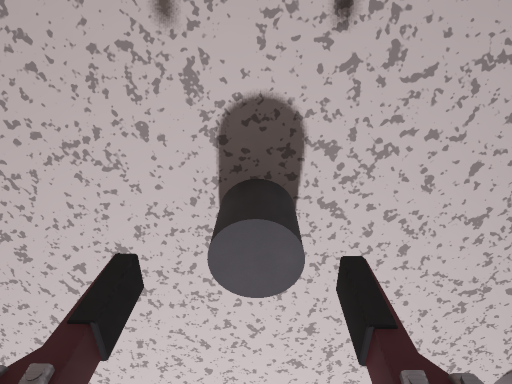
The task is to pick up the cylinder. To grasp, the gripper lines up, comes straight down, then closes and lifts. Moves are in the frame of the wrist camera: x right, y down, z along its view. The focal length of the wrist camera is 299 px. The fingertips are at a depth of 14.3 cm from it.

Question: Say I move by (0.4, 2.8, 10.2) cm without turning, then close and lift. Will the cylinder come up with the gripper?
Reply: No.

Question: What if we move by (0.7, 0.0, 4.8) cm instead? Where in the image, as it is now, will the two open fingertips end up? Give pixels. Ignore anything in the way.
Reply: (180, 251) and (328, 253)

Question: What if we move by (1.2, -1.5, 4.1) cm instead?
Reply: (186, 229) and (339, 230)
